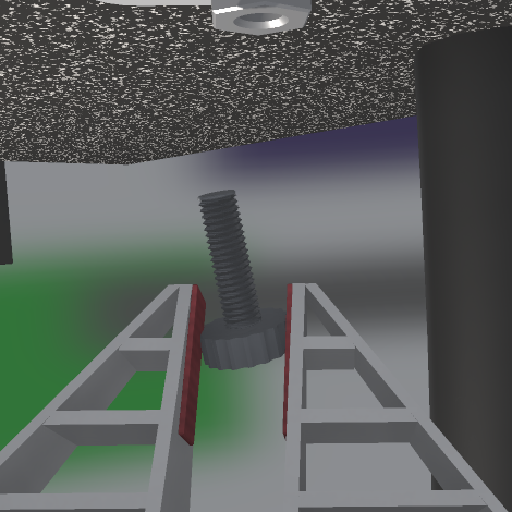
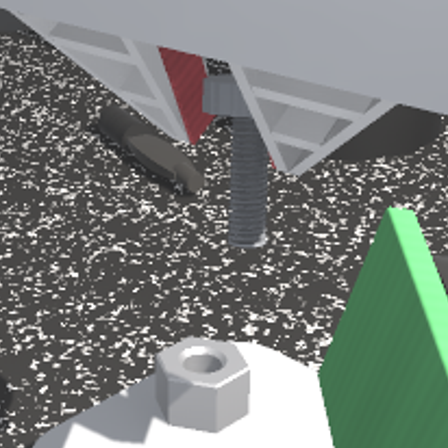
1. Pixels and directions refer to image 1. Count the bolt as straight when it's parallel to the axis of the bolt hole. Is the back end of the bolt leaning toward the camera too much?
No

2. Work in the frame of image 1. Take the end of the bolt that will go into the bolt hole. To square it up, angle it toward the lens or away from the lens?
Away from the lens

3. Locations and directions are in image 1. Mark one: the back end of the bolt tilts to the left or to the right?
right

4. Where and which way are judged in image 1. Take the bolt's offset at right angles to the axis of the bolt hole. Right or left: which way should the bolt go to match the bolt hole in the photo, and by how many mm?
Right, 8.4 mm

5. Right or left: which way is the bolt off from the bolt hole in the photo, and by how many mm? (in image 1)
Left, 8.4 mm
